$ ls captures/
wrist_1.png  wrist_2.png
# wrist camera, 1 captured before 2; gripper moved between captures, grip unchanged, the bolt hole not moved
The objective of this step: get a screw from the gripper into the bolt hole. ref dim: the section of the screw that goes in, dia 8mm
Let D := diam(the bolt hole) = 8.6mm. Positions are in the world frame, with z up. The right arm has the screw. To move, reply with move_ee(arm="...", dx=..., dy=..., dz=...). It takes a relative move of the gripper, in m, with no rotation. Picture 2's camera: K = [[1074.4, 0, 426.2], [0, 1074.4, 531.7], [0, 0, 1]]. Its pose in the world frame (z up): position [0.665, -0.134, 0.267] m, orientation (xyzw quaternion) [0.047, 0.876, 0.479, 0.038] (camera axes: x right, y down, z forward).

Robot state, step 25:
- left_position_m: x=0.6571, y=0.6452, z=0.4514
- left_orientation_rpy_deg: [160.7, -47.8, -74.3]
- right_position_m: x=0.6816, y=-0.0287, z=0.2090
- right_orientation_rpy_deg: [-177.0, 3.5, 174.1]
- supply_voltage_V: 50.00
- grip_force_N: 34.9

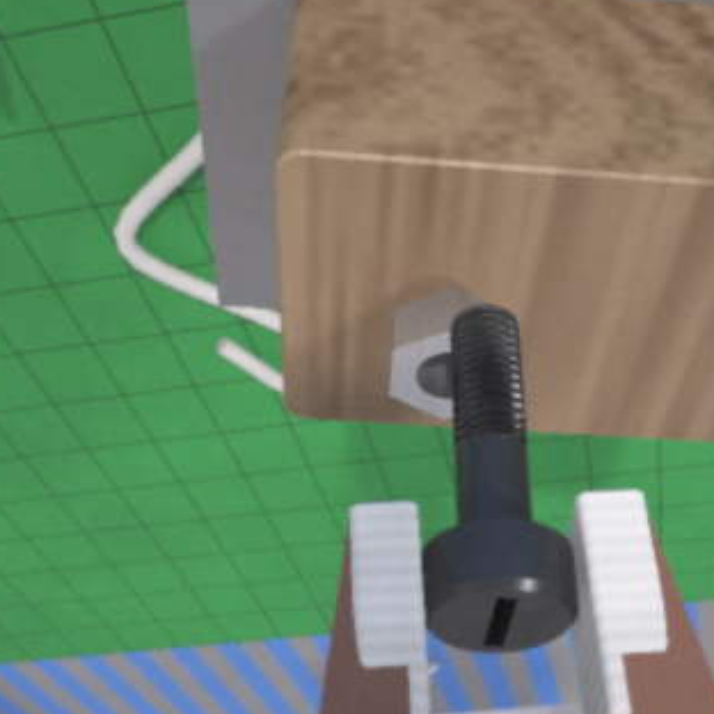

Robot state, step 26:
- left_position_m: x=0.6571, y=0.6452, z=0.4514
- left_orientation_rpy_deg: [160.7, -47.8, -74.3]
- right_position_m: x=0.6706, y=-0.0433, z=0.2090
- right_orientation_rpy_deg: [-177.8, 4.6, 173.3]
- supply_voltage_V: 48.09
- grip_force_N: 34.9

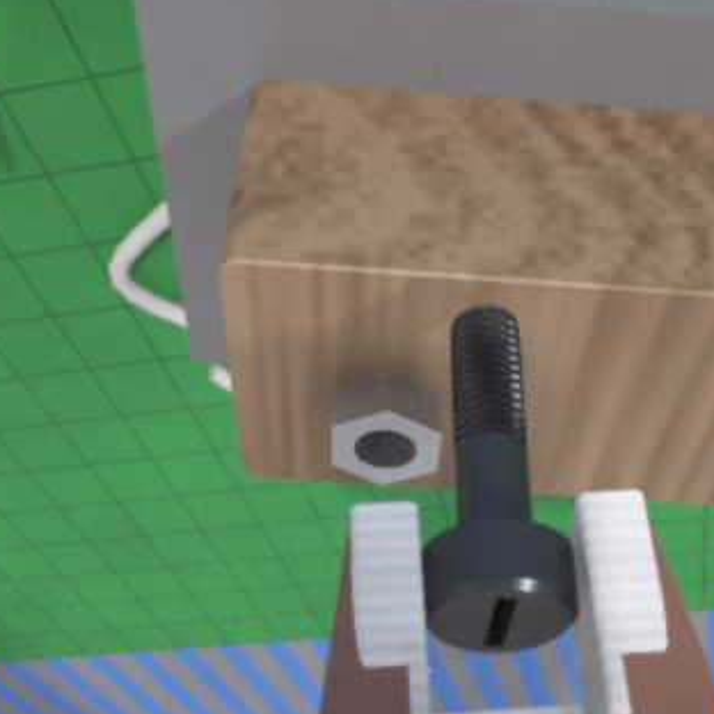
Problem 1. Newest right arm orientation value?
[-177.8, 4.6, 173.3]
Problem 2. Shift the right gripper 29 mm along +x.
move_ee(arm="right", dx=0.0290, dy=0.0000, dz=0.0000)
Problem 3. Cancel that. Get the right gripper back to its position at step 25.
move_ee(arm="right", dx=0.0110, dy=0.0146, dz=0.0000)
